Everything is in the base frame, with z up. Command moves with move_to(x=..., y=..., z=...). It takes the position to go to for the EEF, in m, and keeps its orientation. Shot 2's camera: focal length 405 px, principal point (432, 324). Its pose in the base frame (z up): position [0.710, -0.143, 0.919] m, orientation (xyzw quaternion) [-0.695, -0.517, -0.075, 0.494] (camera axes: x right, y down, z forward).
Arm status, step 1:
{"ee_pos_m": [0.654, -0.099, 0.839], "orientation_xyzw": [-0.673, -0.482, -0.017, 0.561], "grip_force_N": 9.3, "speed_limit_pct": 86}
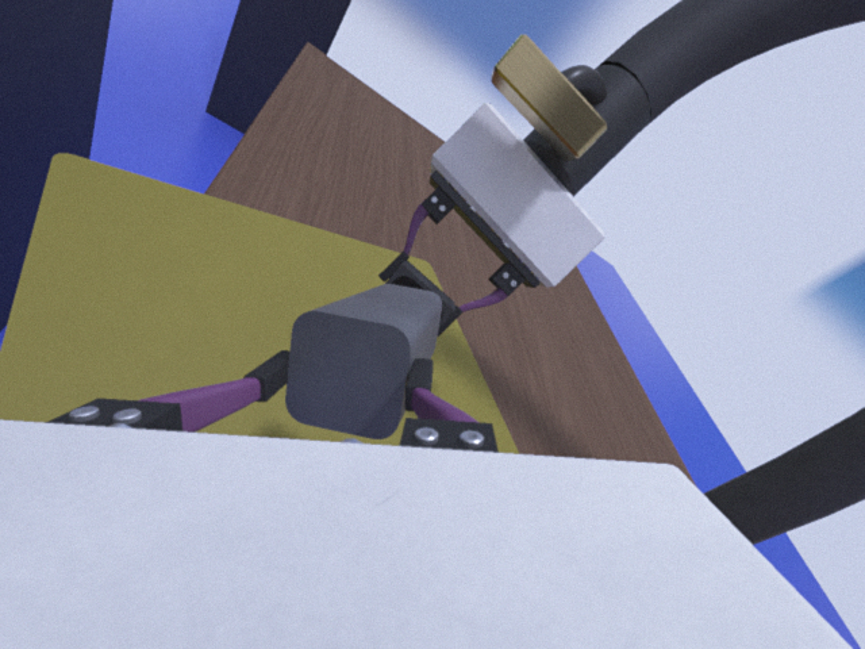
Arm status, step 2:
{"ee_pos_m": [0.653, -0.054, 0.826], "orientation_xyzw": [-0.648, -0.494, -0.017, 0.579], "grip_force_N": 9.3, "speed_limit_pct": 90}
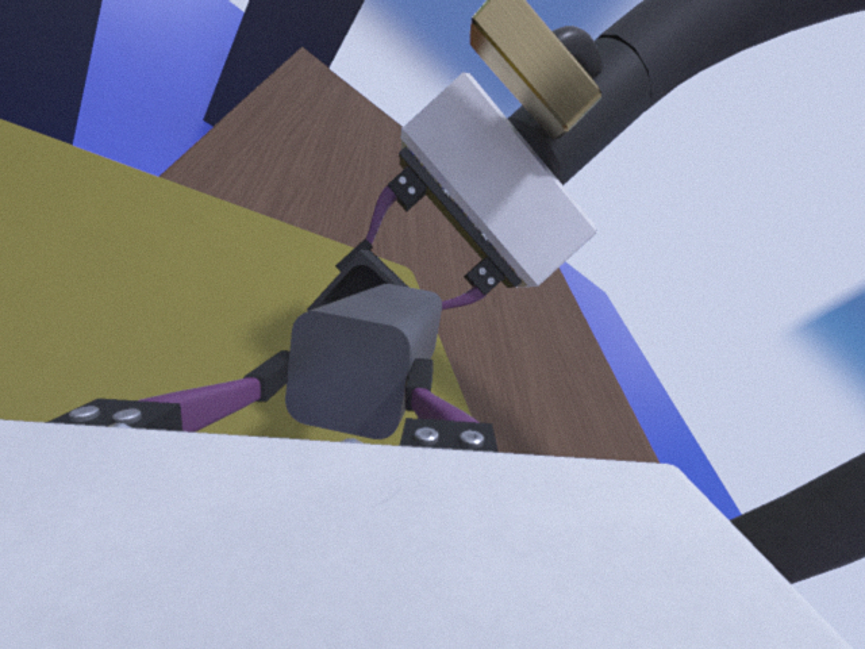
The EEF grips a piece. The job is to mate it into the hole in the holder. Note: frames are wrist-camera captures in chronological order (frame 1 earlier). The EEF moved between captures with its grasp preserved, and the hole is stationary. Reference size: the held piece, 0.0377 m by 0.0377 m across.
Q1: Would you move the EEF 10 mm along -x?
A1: move_to(x=0.643, y=-0.054, z=0.826)
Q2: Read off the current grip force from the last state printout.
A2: 9.3 N
